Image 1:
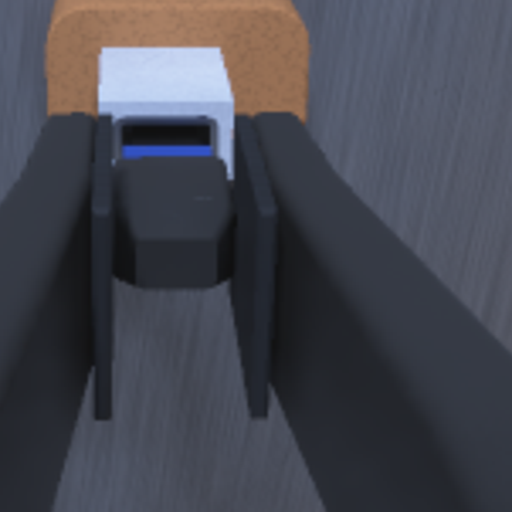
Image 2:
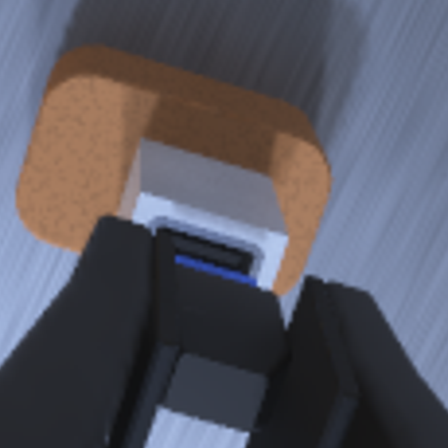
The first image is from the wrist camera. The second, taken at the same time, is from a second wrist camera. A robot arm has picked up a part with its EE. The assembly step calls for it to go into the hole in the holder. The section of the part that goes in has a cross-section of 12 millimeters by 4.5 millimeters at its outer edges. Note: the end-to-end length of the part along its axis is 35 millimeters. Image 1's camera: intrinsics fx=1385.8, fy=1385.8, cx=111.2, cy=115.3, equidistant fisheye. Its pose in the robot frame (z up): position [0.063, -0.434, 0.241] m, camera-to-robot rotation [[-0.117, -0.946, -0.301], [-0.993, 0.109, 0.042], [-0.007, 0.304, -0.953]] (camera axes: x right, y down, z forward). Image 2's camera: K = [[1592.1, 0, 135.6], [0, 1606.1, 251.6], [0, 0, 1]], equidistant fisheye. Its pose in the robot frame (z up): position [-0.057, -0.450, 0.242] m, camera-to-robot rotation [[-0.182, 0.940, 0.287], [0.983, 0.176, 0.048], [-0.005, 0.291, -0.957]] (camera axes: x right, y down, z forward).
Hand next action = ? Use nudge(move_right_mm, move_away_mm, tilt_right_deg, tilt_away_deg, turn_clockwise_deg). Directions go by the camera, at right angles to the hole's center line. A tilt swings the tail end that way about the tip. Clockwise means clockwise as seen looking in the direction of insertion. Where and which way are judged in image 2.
nudge(0.0, -0.2, 0, 0, 0)
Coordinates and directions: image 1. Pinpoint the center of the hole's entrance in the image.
[165, 141]
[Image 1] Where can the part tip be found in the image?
[167, 160]
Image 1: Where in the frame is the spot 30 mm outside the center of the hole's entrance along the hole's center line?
[173, 220]
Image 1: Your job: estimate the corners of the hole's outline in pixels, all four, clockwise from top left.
[121, 123], [210, 123], [210, 158], [121, 159]
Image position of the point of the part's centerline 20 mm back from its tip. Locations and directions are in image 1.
[171, 214]
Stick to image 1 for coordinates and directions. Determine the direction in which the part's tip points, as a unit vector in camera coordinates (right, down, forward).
[0.01, -0.30, 0.95]
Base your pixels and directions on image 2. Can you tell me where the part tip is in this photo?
[203, 281]
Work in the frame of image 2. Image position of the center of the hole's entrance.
[200, 258]
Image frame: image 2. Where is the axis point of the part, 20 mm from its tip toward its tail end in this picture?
[209, 339]
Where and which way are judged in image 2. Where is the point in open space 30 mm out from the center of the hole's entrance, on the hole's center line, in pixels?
[210, 342]
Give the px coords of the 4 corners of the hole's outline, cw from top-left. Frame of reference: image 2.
[157, 224], [256, 253], [243, 292], [145, 263]
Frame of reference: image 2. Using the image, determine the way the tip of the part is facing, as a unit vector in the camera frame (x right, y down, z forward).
[0.01, -0.29, 0.96]
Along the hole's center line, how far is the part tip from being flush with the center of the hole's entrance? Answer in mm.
8.5 mm
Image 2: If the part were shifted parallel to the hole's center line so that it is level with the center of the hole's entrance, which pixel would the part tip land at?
[201, 260]
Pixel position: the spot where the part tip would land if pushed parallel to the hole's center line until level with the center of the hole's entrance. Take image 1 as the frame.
[165, 140]
